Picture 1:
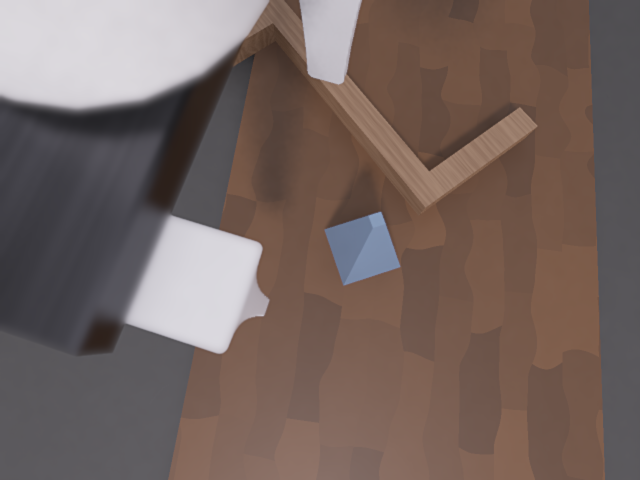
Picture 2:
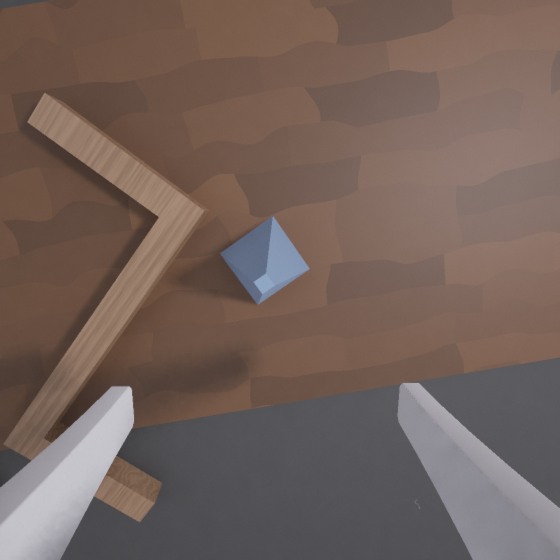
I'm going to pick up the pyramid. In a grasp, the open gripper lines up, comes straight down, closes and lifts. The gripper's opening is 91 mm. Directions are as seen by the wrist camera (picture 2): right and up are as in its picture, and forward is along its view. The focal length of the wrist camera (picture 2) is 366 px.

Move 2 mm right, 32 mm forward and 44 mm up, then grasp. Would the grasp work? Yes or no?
Yes
